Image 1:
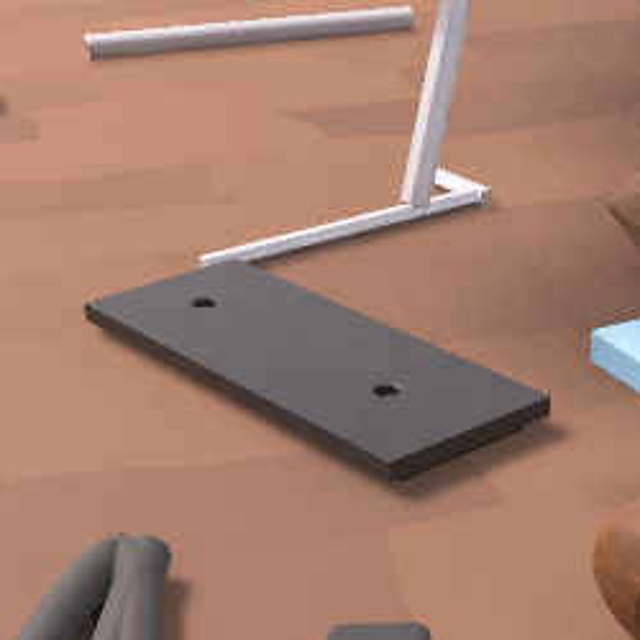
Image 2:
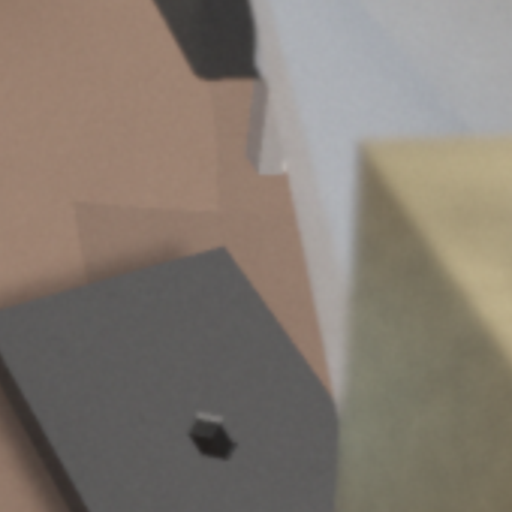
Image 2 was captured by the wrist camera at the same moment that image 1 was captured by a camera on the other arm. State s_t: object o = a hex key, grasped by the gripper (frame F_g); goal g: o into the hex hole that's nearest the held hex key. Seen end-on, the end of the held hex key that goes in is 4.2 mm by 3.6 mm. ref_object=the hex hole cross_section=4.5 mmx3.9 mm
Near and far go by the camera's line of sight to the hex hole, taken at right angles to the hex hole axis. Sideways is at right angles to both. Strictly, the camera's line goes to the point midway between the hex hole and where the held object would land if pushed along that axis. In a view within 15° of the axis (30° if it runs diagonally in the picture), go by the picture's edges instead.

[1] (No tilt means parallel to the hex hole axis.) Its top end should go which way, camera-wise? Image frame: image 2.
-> Away from the camera.
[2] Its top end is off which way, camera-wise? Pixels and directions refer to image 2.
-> Toward the camera.
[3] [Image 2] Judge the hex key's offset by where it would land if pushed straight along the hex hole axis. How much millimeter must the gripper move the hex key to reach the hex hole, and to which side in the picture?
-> 7 mm to the right
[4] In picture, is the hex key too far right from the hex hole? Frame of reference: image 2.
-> No
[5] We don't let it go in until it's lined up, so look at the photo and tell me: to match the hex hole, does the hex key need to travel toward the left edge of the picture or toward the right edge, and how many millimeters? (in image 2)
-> Toward the right edge, 7 mm
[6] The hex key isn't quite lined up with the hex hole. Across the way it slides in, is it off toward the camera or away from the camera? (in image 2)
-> away
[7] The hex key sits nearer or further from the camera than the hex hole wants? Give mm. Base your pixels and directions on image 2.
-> Further, 5 mm.
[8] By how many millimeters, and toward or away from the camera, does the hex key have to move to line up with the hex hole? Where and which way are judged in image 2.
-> 5 mm toward the camera.
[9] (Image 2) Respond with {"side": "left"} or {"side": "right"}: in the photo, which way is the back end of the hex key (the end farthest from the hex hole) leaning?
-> {"side": "left"}
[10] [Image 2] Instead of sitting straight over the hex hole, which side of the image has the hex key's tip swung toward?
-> Right
